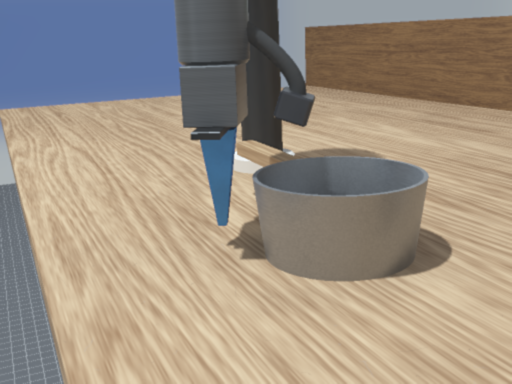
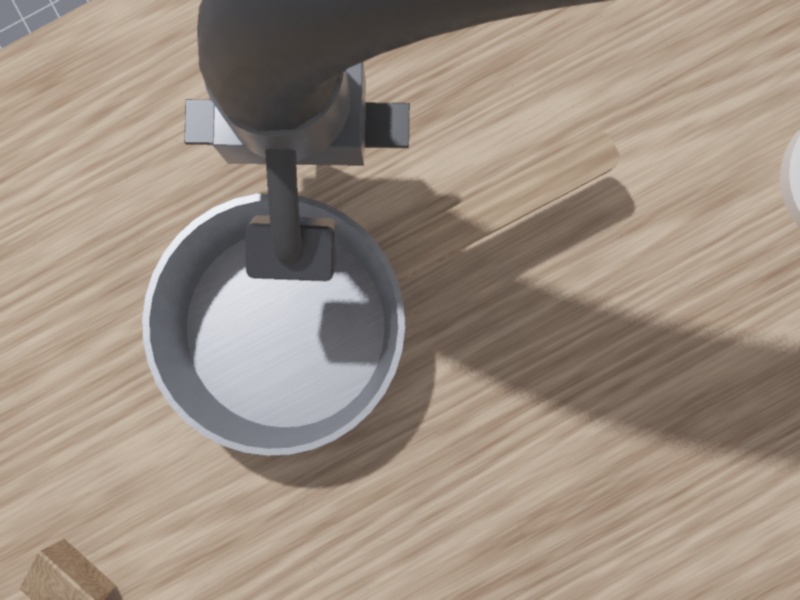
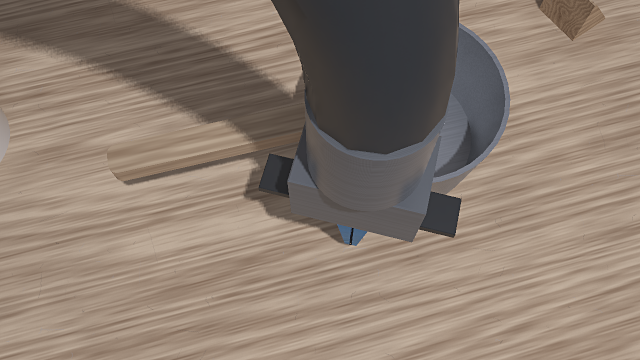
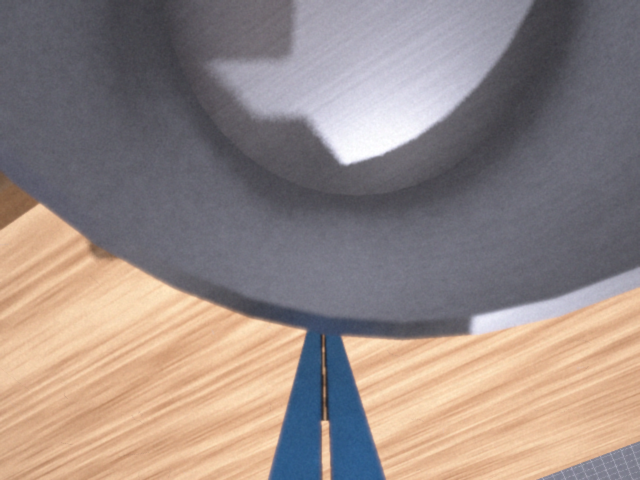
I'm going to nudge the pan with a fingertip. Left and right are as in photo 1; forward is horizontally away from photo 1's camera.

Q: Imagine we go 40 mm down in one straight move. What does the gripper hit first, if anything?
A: The table
